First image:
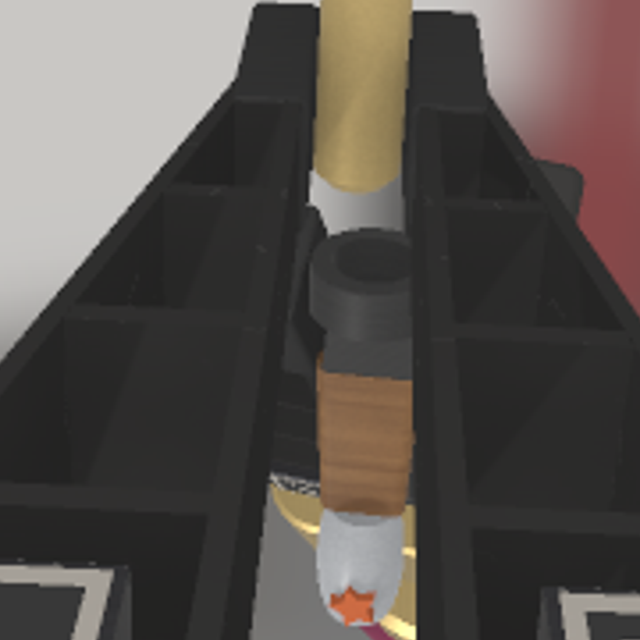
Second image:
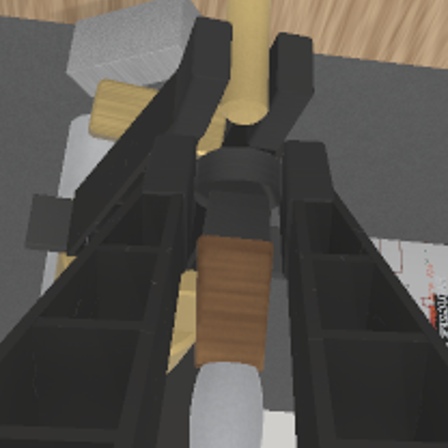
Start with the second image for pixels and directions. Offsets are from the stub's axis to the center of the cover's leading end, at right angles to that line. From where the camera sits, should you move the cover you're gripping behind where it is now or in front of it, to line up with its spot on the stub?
Behind
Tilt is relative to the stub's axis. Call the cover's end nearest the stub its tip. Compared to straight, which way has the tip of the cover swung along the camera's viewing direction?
Away from the camera
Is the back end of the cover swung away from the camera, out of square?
No
